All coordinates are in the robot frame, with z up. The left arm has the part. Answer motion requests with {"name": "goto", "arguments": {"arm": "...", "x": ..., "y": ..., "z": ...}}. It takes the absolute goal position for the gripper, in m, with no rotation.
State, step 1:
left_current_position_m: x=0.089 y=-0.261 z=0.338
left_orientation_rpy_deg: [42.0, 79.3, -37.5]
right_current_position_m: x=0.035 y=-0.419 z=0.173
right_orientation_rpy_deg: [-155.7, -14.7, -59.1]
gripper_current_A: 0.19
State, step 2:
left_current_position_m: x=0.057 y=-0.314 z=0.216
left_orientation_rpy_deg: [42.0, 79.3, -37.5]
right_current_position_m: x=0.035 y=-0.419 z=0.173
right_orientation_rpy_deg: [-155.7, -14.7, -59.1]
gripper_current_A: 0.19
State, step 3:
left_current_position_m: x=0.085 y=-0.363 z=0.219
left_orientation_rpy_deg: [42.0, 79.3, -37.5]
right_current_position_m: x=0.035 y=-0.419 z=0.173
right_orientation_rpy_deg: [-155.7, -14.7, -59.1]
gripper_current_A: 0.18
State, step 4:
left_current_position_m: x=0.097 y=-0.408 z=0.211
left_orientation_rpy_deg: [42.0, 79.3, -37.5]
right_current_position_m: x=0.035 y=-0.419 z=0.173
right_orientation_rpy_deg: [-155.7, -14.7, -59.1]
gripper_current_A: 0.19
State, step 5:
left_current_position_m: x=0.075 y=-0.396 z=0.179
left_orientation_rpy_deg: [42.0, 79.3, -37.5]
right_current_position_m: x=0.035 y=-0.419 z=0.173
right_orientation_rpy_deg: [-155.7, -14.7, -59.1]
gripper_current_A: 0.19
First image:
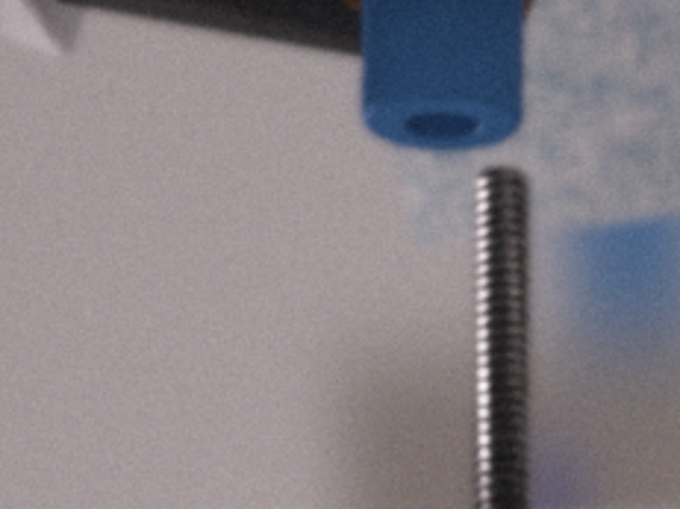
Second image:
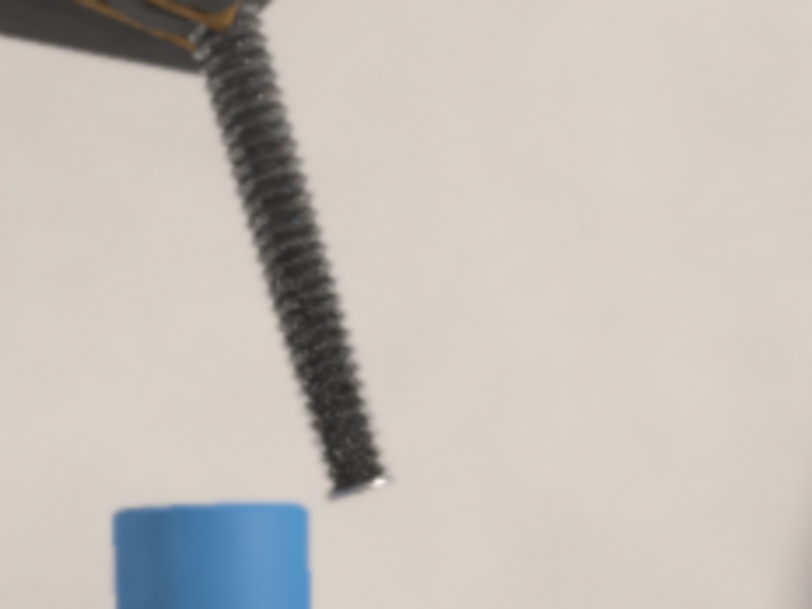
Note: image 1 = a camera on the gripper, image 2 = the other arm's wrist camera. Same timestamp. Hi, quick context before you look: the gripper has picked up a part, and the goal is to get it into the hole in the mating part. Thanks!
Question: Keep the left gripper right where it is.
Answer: {"name": "goto", "arguments": {"arm": "left", "x": 0.075, "y": -0.396, "z": 0.179}}
